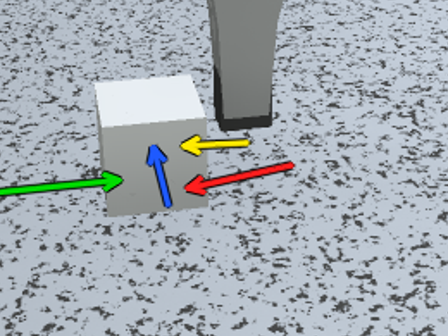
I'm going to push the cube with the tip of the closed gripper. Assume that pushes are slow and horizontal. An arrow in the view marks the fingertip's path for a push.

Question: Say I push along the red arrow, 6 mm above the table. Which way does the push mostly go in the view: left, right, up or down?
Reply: left

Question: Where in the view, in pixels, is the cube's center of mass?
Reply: (150, 144)

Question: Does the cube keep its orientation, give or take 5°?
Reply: No.
